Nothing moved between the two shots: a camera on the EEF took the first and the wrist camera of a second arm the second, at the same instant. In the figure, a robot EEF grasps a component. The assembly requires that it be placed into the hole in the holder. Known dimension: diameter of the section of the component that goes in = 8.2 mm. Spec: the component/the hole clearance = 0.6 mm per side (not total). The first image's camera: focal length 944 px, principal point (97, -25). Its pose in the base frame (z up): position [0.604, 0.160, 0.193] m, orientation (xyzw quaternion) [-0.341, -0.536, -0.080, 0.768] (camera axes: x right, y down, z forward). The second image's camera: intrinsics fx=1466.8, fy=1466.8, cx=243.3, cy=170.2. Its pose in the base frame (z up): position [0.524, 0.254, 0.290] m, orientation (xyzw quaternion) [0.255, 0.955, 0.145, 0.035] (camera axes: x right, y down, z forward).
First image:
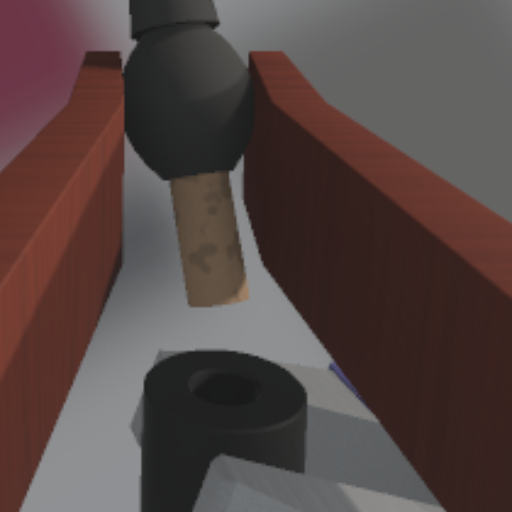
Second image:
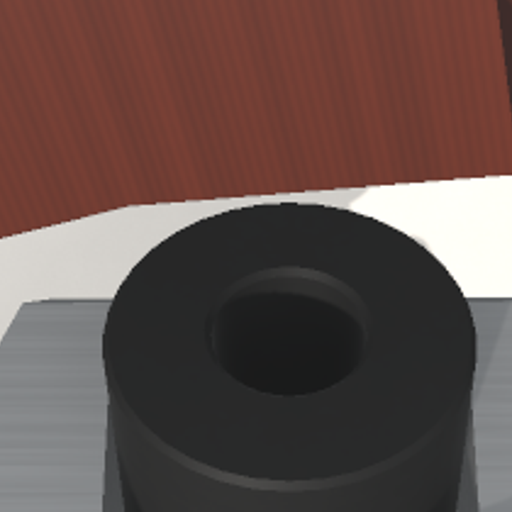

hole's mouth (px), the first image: (224, 386)
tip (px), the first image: (219, 302)
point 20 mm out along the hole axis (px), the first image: (229, 244)
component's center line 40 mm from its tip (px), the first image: (171, 10)
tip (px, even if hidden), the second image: (219, 130)
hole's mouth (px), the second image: (288, 329)
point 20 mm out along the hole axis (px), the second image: (287, 72)
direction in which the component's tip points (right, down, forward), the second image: [-0.32, 0.74, 0.59]
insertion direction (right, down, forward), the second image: [0.02, 0.73, 0.69]
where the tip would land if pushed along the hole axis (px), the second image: (227, 296)
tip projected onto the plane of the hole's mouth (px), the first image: (215, 402)

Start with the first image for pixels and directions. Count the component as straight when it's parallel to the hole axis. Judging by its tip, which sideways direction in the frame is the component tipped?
Right

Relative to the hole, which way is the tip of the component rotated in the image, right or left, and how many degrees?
Right, 12 degrees

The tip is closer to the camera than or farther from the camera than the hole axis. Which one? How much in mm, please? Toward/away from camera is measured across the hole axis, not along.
closer, 4.5 mm

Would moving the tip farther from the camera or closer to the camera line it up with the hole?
farther

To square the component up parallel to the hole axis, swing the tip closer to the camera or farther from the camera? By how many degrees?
farther, 17°

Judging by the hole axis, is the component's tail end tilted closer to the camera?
no
